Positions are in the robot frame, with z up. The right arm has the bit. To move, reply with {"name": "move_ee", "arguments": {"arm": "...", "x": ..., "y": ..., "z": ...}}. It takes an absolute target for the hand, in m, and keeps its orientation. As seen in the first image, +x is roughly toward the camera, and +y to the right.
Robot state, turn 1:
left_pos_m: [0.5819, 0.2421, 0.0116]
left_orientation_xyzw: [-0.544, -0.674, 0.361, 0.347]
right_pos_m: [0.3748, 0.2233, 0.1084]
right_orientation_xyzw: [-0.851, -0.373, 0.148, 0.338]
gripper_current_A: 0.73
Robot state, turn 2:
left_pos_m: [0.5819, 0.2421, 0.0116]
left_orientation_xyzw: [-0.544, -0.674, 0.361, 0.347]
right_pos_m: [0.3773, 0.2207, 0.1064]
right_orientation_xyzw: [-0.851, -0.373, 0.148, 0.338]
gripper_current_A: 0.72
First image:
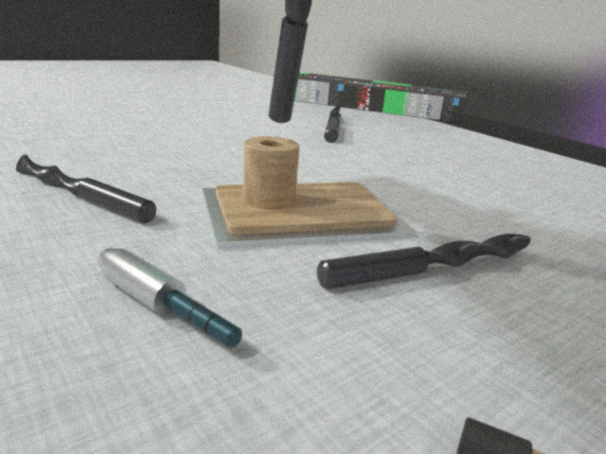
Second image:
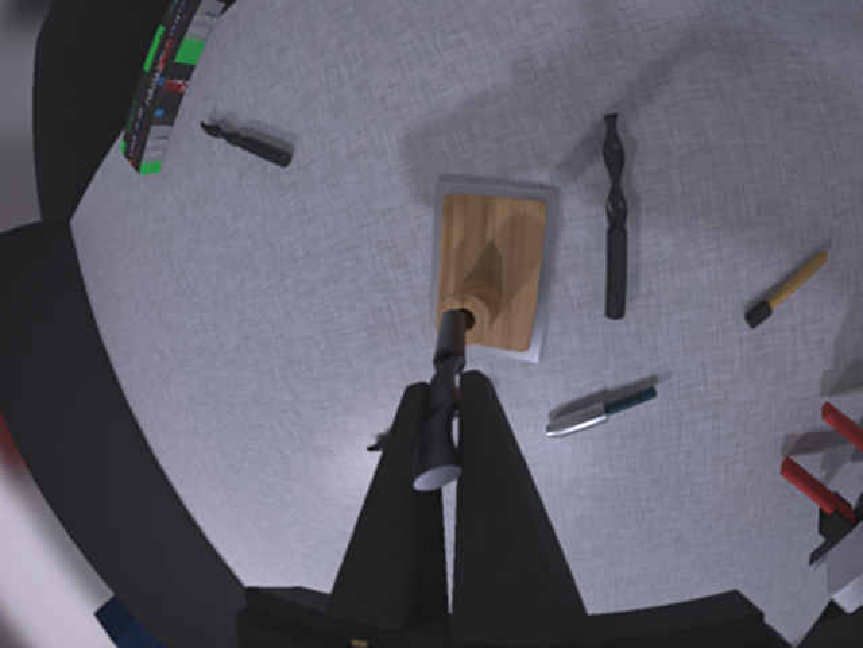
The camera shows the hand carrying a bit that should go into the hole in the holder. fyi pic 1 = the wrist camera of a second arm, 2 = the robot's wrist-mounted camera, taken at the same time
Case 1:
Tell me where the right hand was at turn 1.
[0.3748, 0.2233, 0.1084]
